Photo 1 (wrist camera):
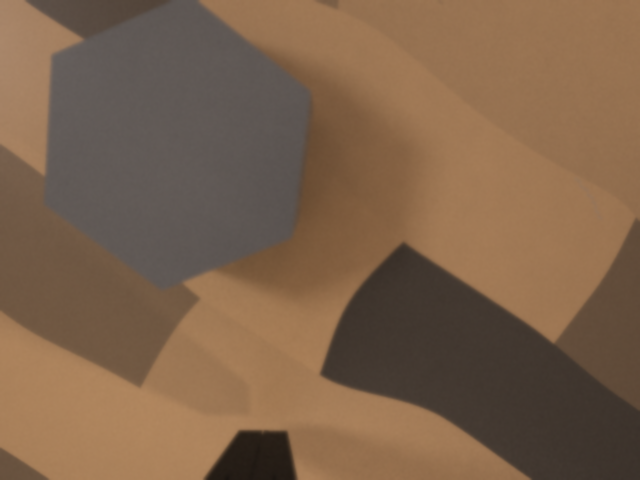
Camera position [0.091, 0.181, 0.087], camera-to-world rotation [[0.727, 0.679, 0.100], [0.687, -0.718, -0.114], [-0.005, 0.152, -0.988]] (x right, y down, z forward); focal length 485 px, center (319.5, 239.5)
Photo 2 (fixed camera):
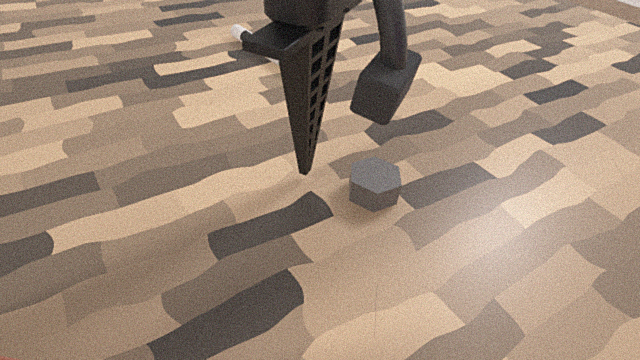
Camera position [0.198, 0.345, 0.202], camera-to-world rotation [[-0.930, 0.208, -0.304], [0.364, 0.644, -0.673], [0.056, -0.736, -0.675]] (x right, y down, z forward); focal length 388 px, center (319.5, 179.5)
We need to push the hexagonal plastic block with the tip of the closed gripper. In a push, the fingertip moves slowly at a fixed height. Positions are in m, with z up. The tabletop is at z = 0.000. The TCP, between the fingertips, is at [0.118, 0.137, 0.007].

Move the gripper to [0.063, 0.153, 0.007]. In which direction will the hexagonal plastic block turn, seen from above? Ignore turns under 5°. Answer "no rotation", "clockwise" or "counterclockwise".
clockwise

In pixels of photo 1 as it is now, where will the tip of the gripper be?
[80, 171]

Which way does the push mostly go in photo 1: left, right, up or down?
up

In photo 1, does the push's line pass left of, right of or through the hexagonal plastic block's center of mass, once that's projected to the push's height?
Left of it
